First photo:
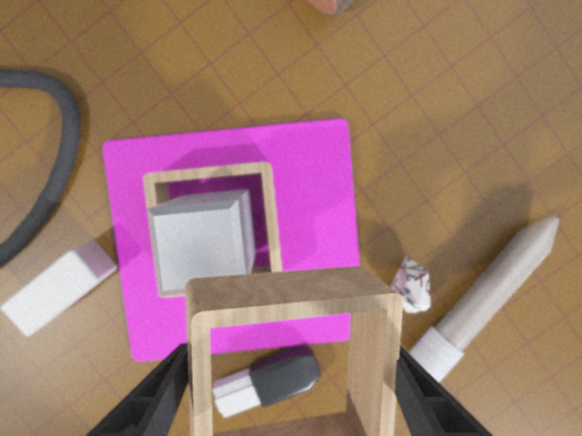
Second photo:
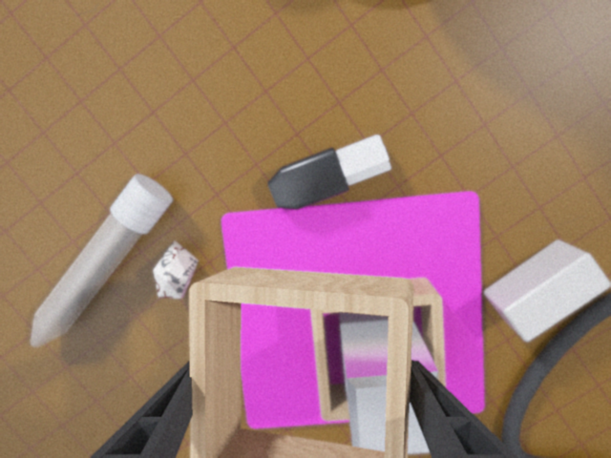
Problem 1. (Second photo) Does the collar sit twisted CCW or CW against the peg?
It sits twisted 5° CW.

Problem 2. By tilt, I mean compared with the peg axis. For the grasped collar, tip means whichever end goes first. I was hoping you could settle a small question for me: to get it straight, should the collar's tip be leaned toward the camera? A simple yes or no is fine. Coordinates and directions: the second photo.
Yes

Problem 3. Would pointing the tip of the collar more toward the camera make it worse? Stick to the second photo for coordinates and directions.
No

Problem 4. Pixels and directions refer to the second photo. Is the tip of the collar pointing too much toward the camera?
No

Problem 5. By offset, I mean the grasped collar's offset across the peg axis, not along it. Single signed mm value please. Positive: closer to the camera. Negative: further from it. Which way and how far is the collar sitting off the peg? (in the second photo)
26

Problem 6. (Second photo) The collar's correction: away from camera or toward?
Away from the camera.

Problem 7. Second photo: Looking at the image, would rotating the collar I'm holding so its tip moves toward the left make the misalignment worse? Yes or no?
No

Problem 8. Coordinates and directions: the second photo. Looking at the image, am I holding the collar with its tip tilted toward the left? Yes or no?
No

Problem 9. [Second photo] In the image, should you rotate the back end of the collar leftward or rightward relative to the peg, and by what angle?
Rightward, 13°

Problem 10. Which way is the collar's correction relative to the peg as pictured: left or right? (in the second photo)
Right

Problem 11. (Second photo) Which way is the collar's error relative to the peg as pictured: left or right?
Left

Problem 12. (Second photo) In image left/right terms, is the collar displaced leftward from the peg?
Yes
